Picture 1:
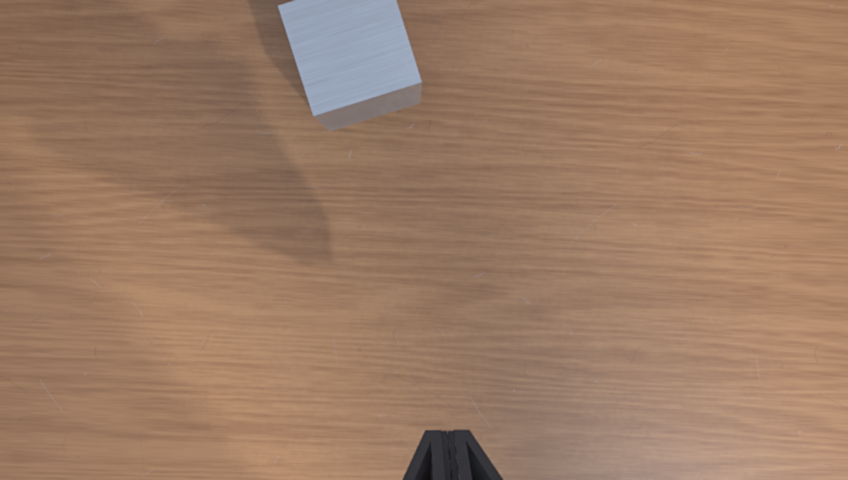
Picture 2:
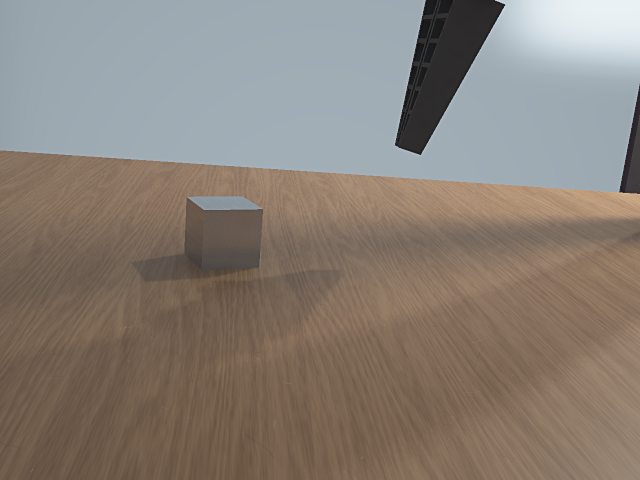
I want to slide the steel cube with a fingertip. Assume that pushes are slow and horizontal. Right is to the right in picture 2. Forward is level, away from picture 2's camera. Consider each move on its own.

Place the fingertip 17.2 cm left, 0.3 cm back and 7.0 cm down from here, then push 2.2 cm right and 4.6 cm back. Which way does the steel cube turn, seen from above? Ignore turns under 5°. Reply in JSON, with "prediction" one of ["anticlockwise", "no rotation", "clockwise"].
{"prediction": "anticlockwise"}

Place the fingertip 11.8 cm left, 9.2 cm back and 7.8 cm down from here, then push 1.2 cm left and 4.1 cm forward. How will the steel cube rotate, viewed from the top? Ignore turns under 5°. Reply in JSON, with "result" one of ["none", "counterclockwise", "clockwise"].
{"result": "none"}

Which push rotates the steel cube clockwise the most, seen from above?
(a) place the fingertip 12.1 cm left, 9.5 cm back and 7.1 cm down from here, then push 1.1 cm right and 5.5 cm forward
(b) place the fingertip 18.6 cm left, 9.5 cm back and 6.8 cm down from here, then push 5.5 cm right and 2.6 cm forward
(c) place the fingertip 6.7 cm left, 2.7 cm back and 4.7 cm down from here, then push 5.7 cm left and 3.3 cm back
(c)
